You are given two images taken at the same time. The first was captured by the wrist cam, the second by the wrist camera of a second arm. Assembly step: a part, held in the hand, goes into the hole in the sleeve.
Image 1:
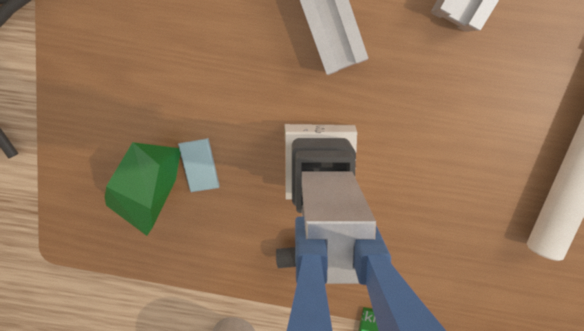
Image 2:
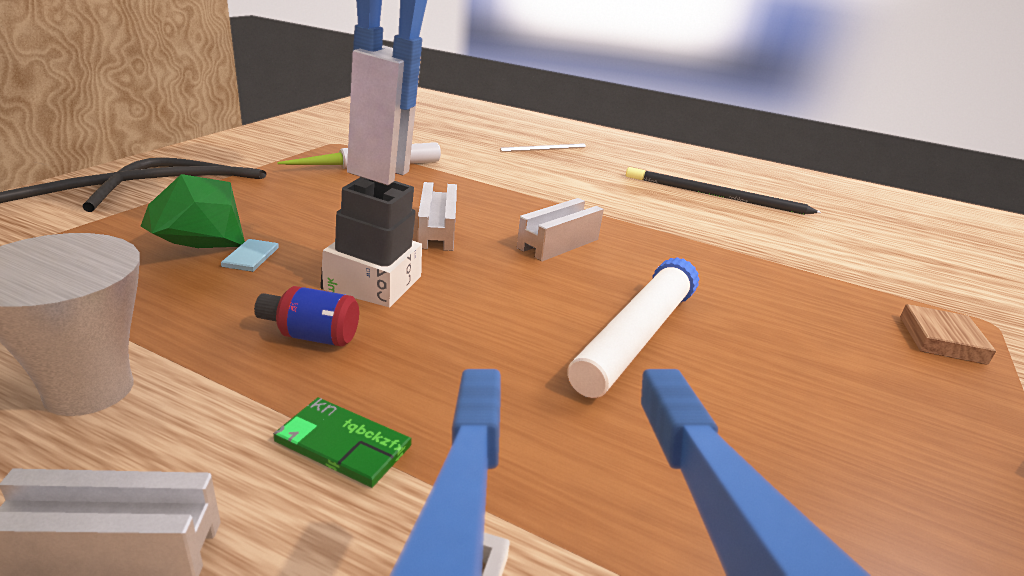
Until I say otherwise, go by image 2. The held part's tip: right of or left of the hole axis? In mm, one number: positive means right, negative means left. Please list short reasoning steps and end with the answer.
Tip at [378, 172], hole at [379, 188]
Gap along the axis ≈ 8.2 mm
Pushed straight in, it lands at [377, 188]
Its miss has a component of 1.6 px left
Scale that way ≈ 2.15 px/mm
Offset = 1.6 / 2.15 = 0.7 mm
So: -0.7
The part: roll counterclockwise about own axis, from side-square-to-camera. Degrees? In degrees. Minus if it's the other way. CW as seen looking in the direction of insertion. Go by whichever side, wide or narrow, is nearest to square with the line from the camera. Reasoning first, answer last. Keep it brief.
Across its tip, its midline runs from [359, 166] to [397, 178]
Square to the camera, that would run from [356, 170] to [400, 175]
So it's rolled about 27° clockwise
So: -27
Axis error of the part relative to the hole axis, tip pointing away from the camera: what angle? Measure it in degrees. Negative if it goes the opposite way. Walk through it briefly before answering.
If it were straight, the part would be seen about 68° from end-on
It's seen about 68° from end-on
Its tail end leans 68 - 68 = 0°
So: 0
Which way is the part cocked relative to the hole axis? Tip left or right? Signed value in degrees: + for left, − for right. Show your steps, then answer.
Tip at [378, 172]
50 mm back along its center line: [387, 63]
If it were straight, that would be at [387, 63]
The difference has a component of 0.0 px left
At about 2.4 px/mm, that's 0.0 / 2.4 = 0.0 mm
Its tail end leans asin(0.0 / 50) = 0° that way
So: 0
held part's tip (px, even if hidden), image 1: [326, 195]
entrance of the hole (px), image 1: [325, 185]
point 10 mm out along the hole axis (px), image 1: [327, 193]
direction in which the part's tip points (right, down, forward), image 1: [0.00, -0.27, 0.96]
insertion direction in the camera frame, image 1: [0.00, -0.27, 0.96]
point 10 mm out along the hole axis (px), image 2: [380, 168]
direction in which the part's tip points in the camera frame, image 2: [-0.18, 0.84, 0.52]
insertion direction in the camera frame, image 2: [-0.18, 0.84, 0.52]
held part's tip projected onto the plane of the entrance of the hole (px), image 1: [325, 189]
